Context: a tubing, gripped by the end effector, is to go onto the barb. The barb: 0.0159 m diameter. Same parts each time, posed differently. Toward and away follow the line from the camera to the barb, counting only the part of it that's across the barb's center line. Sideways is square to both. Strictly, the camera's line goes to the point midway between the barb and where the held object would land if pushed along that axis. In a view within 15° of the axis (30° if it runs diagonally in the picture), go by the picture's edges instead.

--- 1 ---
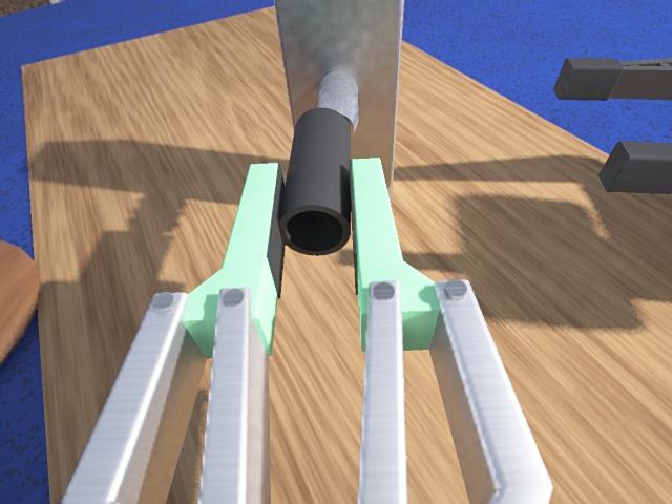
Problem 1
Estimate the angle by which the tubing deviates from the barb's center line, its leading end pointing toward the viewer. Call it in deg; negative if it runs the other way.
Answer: 0
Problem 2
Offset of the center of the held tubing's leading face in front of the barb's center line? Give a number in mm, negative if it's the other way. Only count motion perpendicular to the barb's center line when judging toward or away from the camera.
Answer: -1.0
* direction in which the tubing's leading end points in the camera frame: [0.02, -0.74, 0.67]

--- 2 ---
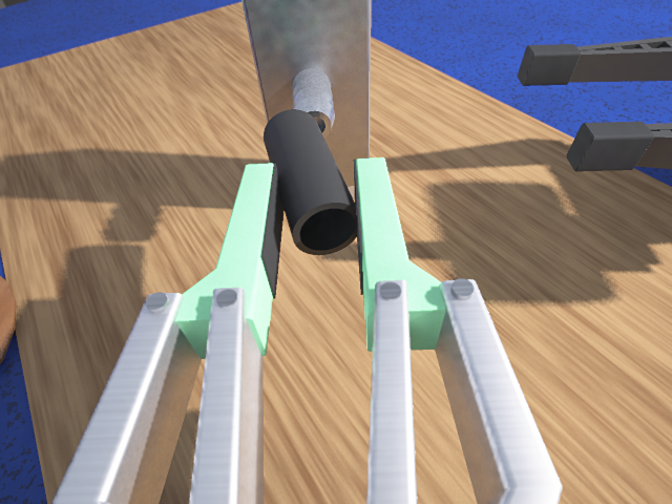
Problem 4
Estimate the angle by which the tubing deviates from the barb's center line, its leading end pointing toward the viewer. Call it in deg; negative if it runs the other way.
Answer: -1
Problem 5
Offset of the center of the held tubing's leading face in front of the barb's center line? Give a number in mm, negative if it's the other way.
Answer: -0.9
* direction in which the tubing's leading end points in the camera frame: [-0.28, -0.71, 0.64]

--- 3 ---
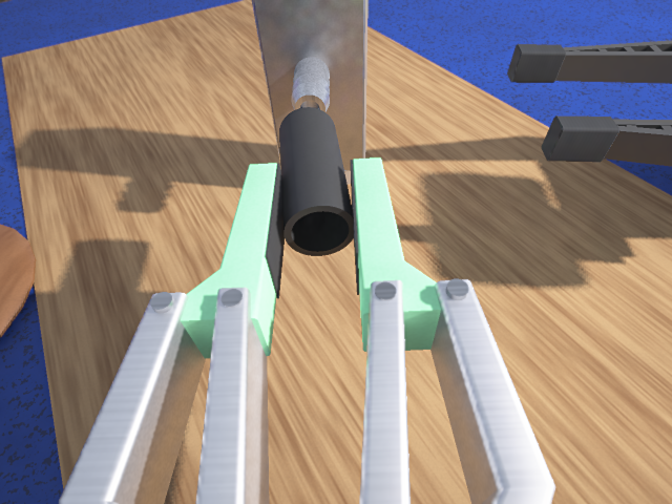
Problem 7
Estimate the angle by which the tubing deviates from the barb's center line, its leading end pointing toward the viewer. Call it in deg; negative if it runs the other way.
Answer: -1
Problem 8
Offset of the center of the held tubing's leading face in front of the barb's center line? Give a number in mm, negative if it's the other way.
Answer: 3.3
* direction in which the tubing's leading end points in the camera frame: [-0.12, -0.75, 0.66]

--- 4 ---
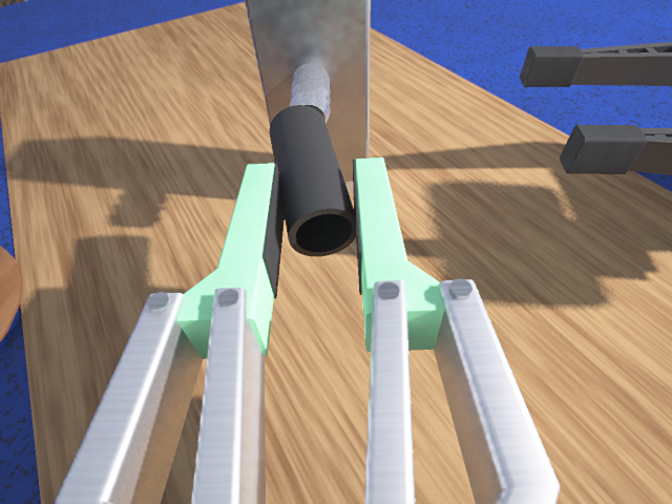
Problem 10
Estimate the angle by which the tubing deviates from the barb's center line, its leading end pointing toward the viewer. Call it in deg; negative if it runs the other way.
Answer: 1
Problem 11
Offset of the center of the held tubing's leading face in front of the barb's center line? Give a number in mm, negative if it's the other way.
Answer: 0.7
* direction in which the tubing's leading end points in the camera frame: [-0.21, -0.76, 0.61]

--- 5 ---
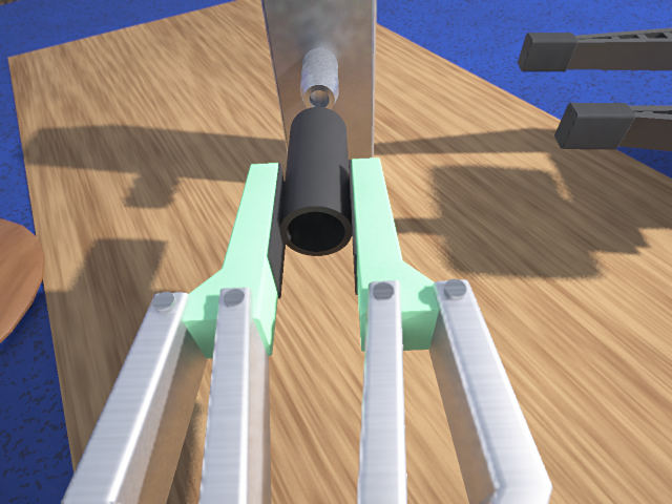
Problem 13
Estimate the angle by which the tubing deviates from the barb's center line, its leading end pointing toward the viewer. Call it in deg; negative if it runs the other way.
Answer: 0
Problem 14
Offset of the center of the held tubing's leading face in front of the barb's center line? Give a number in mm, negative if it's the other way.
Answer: 0.0
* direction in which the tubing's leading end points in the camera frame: [-0.02, -0.75, 0.66]

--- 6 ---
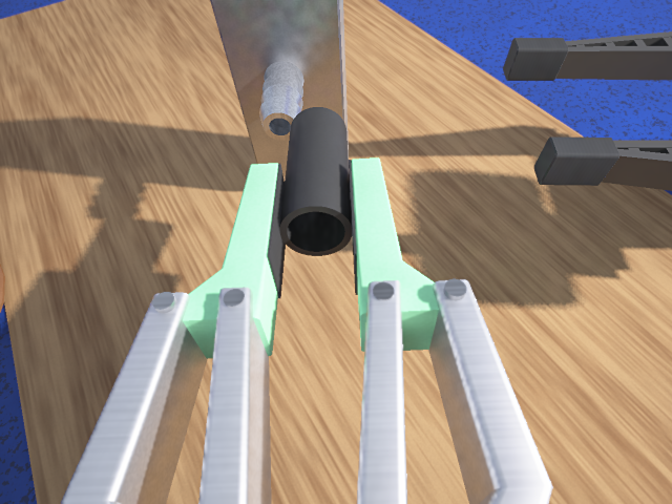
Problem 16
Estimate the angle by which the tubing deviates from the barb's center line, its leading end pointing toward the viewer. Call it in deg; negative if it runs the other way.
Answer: -7
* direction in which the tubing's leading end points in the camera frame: [-0.02, -0.75, 0.66]

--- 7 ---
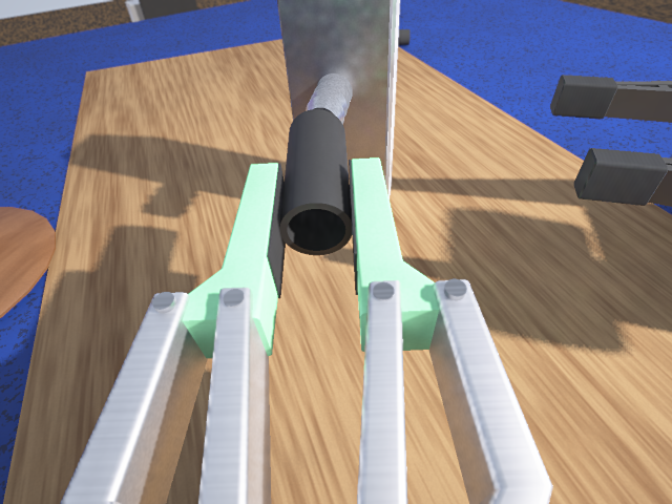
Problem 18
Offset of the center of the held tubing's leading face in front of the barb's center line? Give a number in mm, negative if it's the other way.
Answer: 1.6
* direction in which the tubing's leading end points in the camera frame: [-0.03, -0.73, 0.69]
